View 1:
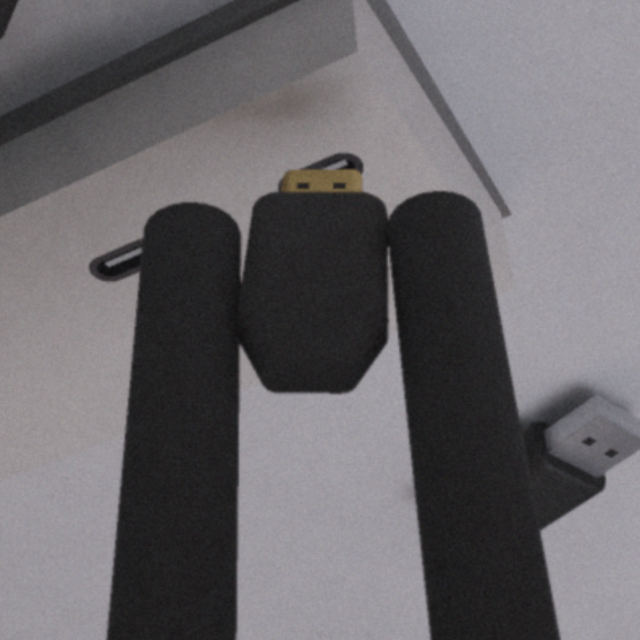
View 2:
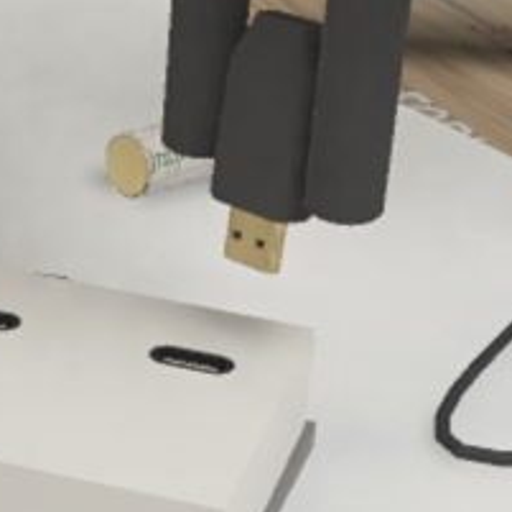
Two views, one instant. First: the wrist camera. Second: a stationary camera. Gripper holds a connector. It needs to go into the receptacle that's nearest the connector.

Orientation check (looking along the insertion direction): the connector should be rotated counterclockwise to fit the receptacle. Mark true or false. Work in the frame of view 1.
True
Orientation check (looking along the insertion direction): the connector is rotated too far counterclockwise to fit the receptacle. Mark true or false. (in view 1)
False
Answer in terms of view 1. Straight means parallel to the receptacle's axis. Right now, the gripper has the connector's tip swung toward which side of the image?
Right
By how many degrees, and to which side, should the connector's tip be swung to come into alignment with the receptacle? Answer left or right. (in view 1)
4 degrees, left
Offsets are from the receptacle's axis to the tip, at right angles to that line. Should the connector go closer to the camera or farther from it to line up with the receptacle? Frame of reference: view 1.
Farther
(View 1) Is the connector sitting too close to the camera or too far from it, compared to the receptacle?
Too close
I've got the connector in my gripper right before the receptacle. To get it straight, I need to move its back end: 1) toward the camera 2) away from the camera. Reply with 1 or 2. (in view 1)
2
